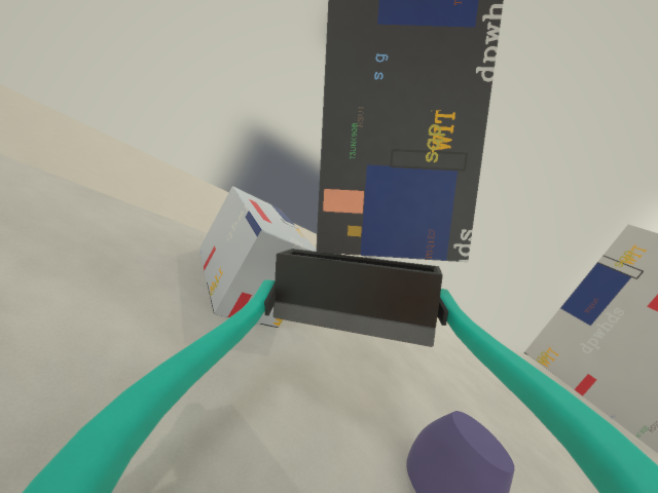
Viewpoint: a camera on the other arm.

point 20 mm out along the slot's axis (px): (361, 212)
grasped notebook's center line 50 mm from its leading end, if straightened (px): (402, 129)
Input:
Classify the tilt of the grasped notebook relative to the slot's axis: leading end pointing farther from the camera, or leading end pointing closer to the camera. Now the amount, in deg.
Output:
farther, 1.7°
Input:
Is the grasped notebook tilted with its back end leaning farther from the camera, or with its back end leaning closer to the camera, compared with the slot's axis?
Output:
closer
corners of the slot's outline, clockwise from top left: (284, 253), (294, 249), (433, 266), (435, 271)
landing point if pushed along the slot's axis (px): (388, 263)
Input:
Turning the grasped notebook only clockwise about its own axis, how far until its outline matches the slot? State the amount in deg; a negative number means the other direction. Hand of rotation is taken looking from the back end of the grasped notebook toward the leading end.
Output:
12.5
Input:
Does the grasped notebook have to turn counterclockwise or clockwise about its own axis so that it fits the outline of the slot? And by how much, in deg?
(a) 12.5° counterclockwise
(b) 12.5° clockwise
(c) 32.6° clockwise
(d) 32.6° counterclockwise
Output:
b
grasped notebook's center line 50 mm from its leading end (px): (401, 128)
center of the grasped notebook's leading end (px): (389, 255)
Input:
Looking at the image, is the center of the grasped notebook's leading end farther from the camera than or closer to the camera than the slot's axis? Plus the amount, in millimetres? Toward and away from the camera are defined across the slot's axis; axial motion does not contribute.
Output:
Hard to tell from this view: somewhere between 7.0 mm closer and 4.0 mm farther. I'd look again from closer, or from another side.
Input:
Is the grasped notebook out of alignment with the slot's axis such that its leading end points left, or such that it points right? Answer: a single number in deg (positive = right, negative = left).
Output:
0.9
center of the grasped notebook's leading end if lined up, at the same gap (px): (358, 251)
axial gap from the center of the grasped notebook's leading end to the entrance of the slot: 3.4 mm
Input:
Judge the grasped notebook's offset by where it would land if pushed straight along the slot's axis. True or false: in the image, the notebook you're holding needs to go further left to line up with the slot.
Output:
True
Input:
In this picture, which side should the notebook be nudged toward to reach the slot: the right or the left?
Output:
It should be nudged toward the left.
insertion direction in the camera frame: [-0.07, 0.99, 0.14]
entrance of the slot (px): (357, 259)
